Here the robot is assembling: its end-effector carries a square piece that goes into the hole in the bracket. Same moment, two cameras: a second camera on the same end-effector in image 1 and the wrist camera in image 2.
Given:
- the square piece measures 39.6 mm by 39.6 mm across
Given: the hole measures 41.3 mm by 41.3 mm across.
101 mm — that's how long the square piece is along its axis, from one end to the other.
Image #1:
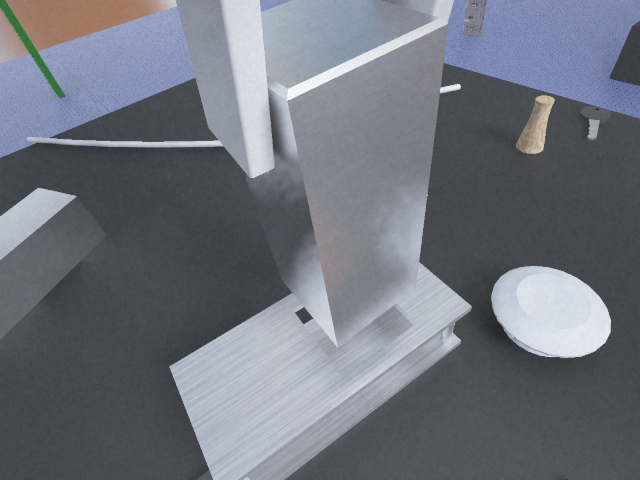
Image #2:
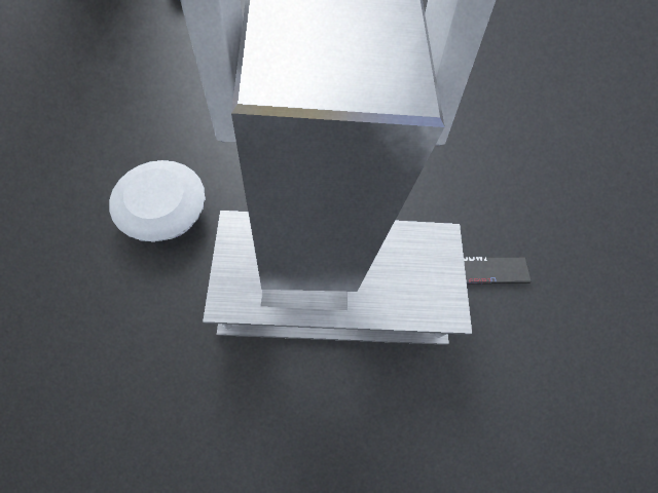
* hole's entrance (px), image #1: (352, 316)
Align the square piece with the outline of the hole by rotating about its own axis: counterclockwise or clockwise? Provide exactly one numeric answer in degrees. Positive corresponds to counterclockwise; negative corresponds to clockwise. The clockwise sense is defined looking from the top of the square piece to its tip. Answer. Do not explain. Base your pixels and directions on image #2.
-2
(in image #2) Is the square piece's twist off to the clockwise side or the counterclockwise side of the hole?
counterclockwise
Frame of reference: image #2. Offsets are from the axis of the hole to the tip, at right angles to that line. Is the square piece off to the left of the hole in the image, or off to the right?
It's off to the right.
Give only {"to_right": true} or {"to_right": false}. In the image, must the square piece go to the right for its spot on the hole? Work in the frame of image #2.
{"to_right": false}
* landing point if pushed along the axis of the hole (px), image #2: (309, 267)
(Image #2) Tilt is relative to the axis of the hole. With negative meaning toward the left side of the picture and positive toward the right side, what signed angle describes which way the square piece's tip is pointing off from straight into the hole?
-2°
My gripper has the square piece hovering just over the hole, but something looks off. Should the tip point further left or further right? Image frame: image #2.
Further right.
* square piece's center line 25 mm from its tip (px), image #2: (314, 220)
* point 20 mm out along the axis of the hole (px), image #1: (349, 291)
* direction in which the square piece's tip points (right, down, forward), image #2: [-0.10, 0.42, 0.90]
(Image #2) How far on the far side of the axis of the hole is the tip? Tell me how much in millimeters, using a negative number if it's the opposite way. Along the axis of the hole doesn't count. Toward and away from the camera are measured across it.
0.1
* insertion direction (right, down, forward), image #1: [0.12, 0.68, 0.72]
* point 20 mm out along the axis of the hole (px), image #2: (307, 252)
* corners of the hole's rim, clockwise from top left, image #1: (292, 309), (360, 267), (416, 323), (342, 376)
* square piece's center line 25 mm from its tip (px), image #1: (341, 248)
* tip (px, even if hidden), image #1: (346, 285)
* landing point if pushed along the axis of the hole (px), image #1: (350, 317)
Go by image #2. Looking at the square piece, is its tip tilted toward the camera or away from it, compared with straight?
toward
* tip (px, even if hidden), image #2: (310, 248)
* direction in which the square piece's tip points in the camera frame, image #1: [0.12, 0.65, 0.75]
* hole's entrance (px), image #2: (306, 267)
